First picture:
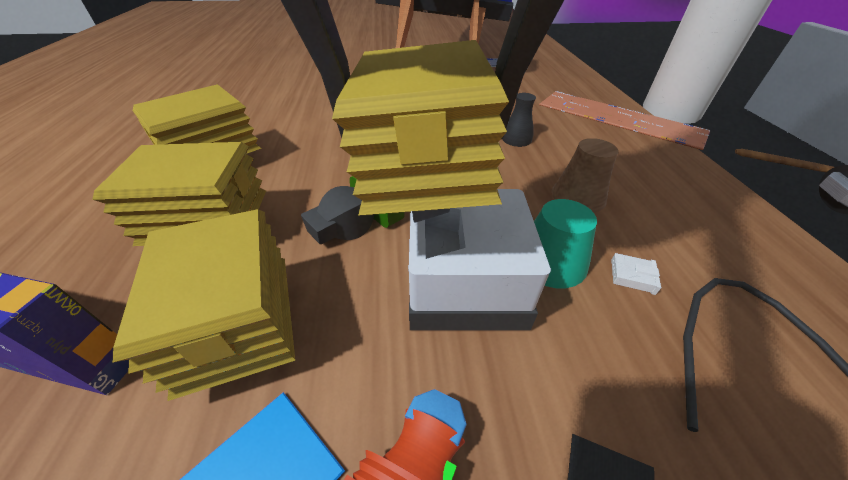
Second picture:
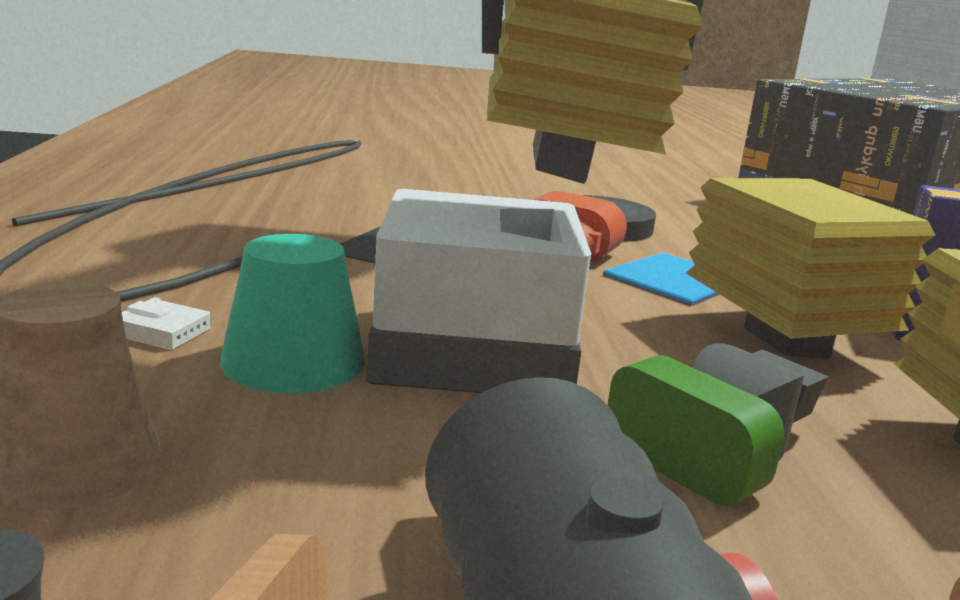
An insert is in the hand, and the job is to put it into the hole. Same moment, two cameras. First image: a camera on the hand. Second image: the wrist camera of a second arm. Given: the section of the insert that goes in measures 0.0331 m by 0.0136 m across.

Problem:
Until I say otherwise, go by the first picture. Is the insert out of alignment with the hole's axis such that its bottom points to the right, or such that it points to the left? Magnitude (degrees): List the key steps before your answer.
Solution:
Bottom at (431, 197)
30 mm back along its center line: (424, 125)
If it were straight, that would be at (433, 127)
The difference has a component of 8.9 px to the left
At about 2.9 px/mm, that's 8.9 / 2.9 = 3.1 mm
Its back end leans asin(3.1 / 30) = 6° that way, so its bottom points to the right
Answer: right, 6 deg

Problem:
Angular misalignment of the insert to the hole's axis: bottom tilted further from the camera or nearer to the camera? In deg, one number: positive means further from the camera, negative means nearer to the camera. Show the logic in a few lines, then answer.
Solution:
Bottom at (431, 197)
30 mm back along its center line: (424, 125)
If it were straight, that would be at (433, 127)
The difference has a component of 2.6 px further from the camera
At about 1.35 px/mm, that's 2.6 / 1.35 = 1.9 mm
Its back end leans asin(1.9 / 30) = 4° that way, so its bottom points nearer to the camera
Answer: -4
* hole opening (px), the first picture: (444, 227)
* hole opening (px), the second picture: (529, 222)
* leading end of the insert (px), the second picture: (556, 163)
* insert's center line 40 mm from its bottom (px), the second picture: (590, 17)
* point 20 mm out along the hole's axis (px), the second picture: (536, 153)
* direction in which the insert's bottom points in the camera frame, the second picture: [-0.18, 0.89, 0.41]
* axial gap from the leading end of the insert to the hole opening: 17.3 mm
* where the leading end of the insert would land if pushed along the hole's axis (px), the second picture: (549, 223)
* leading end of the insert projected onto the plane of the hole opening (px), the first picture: (430, 229)
